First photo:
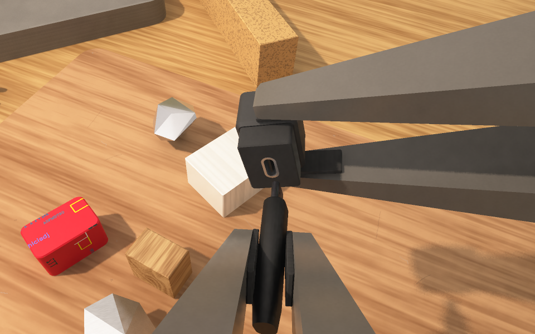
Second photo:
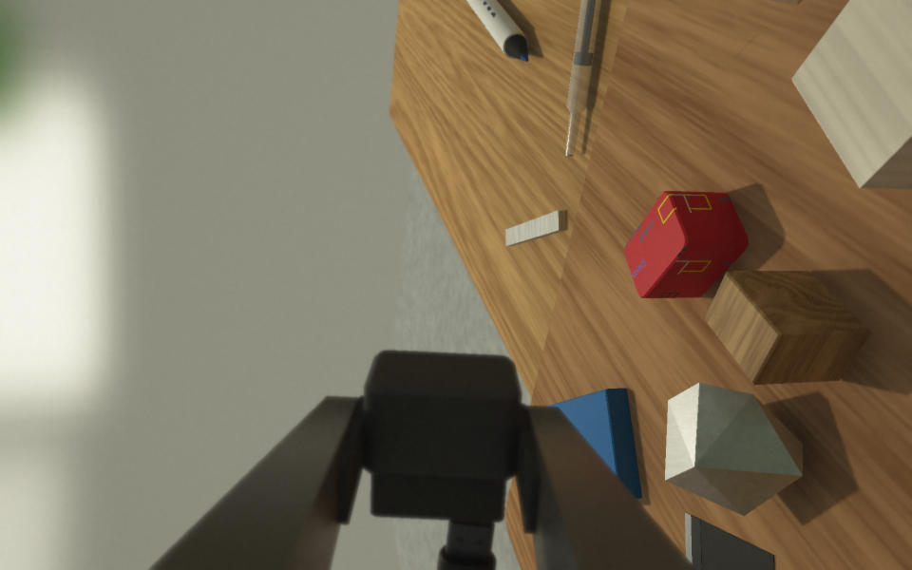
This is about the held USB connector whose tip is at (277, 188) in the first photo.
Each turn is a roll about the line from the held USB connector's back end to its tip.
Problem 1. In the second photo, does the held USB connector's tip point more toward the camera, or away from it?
toward

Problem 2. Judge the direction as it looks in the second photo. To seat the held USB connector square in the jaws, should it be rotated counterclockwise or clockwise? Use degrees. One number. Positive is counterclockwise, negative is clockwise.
13.8
